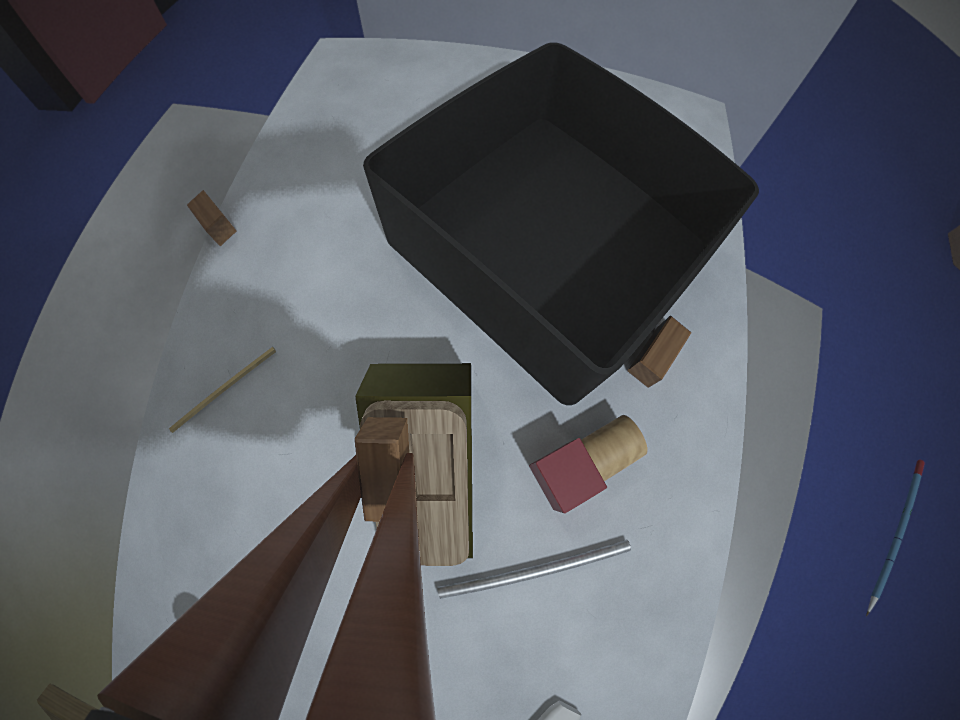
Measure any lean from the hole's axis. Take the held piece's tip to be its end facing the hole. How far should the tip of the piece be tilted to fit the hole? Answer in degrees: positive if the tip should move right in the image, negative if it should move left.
-3°
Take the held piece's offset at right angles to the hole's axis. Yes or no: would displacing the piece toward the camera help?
No
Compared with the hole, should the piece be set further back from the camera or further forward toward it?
Further back
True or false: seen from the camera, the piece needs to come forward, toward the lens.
False
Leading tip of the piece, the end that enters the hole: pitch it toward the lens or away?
Toward the lens
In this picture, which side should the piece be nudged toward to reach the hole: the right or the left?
It should be nudged toward the right.
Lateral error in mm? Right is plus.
-17 mm
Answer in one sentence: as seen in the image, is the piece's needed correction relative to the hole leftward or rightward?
Its needed correction is rightward.
